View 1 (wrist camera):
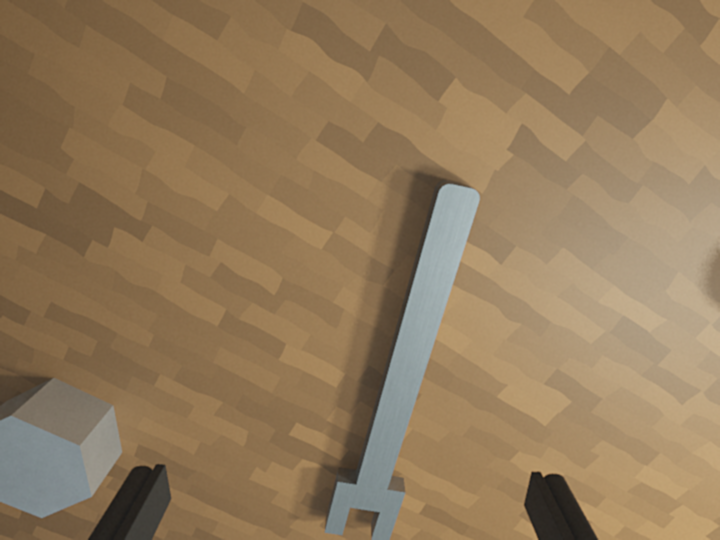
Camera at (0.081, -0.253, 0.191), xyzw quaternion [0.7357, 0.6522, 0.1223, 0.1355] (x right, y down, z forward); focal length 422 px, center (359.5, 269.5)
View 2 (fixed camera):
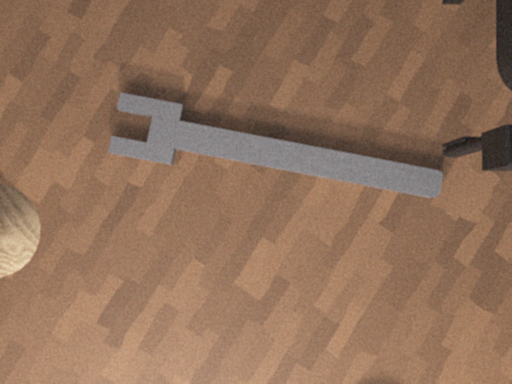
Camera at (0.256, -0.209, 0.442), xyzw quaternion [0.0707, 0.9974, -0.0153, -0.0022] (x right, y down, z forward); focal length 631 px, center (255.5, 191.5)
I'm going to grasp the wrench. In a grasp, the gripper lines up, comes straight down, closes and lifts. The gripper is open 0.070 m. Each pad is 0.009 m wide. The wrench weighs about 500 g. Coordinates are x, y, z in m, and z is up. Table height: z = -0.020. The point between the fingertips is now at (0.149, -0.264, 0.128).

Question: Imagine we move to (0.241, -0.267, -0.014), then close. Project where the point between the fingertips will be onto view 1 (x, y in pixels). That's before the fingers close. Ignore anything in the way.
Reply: (369, 399)

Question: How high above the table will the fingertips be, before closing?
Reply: 0.006 m

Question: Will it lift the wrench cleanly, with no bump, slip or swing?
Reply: Yes.

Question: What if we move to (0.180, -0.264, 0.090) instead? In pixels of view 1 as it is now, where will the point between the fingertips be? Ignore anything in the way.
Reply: (362, 453)

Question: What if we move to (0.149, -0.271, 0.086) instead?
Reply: (326, 363)

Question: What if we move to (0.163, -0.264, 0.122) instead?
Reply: (357, 504)

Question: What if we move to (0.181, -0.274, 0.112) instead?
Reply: (325, 526)
